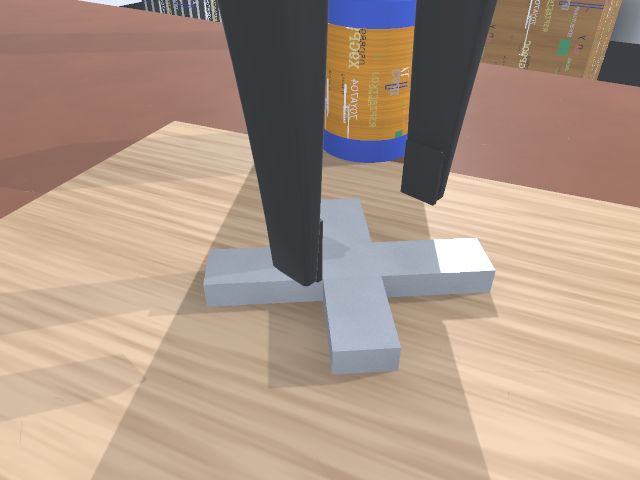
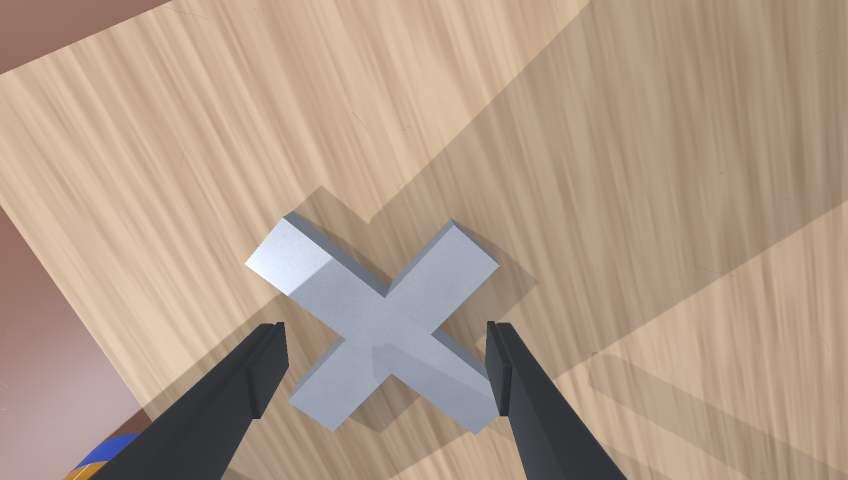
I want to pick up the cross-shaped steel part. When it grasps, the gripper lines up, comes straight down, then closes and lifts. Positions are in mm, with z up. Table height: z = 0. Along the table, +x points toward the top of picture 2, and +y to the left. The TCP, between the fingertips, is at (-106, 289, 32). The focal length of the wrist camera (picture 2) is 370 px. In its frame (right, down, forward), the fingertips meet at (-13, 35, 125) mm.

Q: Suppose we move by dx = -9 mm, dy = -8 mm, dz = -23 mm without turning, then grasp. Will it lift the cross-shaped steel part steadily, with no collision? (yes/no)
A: no

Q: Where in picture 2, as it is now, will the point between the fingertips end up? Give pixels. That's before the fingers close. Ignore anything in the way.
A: (410, 332)

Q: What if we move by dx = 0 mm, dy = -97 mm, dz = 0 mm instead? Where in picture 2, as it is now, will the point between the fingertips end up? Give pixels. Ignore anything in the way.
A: (668, 340)

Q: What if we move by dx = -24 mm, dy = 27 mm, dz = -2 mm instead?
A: (314, 399)

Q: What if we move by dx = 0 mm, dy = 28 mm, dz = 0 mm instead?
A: (304, 344)

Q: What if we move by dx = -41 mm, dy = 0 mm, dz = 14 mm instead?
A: (387, 474)
